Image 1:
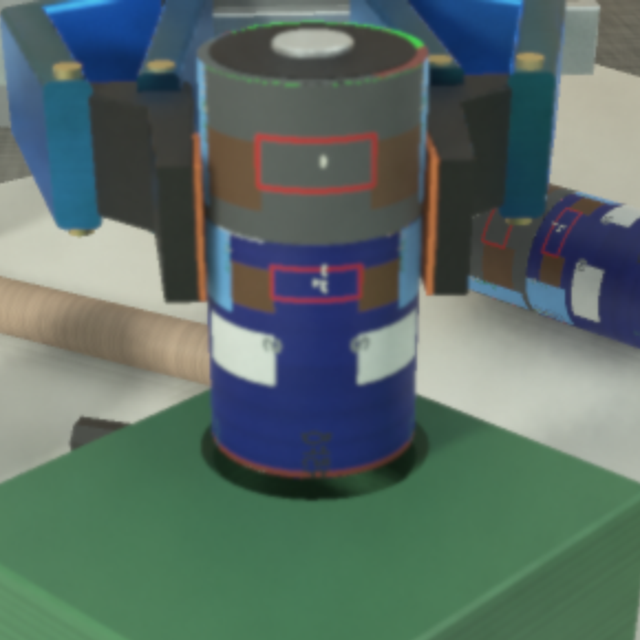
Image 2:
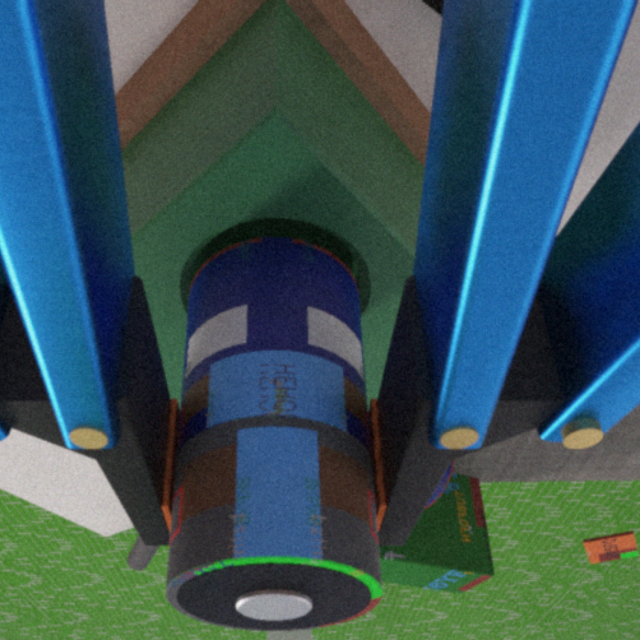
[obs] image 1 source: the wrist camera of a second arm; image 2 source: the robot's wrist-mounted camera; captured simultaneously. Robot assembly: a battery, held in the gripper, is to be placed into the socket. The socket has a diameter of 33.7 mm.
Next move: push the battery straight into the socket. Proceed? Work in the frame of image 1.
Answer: Yes. It's lined up and straight, so slide it straight in.
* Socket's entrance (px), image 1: [314, 442]
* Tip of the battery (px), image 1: [313, 430]
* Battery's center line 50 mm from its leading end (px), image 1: [312, 125]
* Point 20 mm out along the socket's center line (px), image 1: [314, 330]
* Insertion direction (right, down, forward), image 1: [0.00, 0.83, 0.55]
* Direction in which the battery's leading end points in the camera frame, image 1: [0.00, 0.83, 0.55]
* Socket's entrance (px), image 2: [275, 295]
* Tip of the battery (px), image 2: [274, 302]
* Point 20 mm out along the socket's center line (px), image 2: [275, 375]
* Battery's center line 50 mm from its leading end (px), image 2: [274, 535]
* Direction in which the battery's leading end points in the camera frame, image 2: [0.00, -0.88, 0.48]
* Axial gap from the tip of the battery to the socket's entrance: 2 mm
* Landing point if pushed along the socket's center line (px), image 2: [274, 294]
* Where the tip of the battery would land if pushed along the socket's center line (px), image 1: [313, 442]
